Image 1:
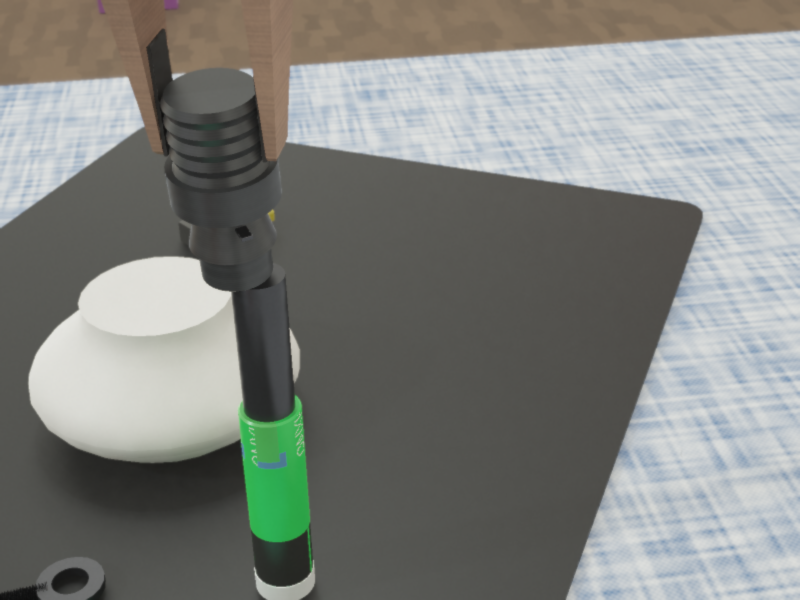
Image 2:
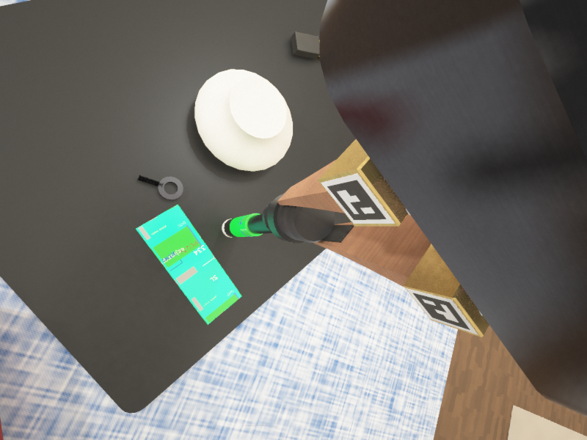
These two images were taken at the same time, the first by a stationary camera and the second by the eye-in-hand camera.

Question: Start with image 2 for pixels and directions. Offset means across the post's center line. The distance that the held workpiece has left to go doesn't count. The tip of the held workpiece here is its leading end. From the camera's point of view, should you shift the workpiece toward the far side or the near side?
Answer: The far side
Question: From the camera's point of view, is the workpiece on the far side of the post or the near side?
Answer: The near side
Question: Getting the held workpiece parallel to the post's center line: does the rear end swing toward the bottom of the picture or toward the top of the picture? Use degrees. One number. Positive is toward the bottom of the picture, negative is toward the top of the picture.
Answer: -4.3
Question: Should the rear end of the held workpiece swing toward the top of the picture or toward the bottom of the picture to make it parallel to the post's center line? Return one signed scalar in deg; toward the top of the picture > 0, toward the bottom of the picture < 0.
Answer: +4.3
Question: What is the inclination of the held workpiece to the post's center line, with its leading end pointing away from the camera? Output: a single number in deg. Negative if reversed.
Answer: +5.6
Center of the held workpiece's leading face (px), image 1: (237, 270)
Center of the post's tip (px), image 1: (257, 275)
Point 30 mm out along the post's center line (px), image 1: (248, 175)
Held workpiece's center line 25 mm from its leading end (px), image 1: (226, 193)
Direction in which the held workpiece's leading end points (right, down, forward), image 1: [0.04, 0.78, 0.63]
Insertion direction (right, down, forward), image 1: [0.02, 0.85, 0.53]
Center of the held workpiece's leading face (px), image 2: (276, 216)
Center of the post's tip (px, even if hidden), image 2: (280, 221)
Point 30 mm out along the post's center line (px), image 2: (303, 218)
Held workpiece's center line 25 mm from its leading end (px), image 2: (290, 217)
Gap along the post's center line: 1.6 mm
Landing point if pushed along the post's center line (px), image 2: (275, 216)
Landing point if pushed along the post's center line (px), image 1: (238, 275)
